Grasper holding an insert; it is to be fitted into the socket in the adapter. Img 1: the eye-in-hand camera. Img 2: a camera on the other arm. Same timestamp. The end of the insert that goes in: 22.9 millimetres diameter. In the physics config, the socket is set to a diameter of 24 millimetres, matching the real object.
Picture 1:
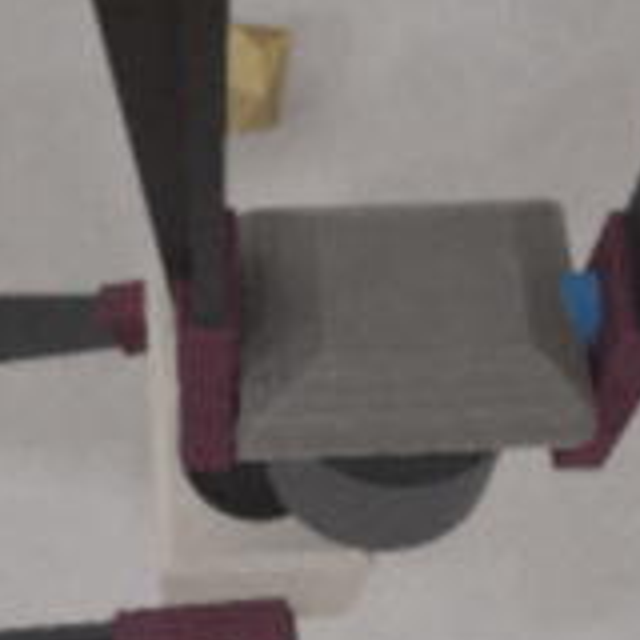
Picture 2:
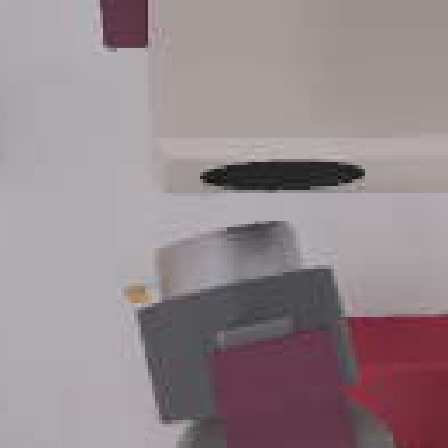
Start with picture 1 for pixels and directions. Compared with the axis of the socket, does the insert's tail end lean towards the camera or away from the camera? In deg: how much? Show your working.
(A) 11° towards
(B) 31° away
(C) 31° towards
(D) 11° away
Leading end at (370, 477)
30 mm back along its center line: (401, 356)
If it were straight, that would be at (406, 403)
The difference has a component of 46.1 px away from the camera
At about 7.99 px/mm, that's 46.1 / 7.99 = 5.8 mm
Its tail end leans asin(5.8 / 30) = 11° that way, so its leading end points towards the camera
=> D
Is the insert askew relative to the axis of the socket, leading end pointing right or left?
right
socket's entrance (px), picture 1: (257, 443)
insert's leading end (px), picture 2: (222, 238)
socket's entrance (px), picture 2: (282, 176)
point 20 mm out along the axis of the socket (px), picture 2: (285, 314)
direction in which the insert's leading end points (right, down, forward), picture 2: [-0.22, -0.97, 0.09]
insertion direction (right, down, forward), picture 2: [-0.01, -1.00, 0.09]
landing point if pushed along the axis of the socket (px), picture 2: (221, 194)
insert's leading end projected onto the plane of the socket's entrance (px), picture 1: (363, 491)
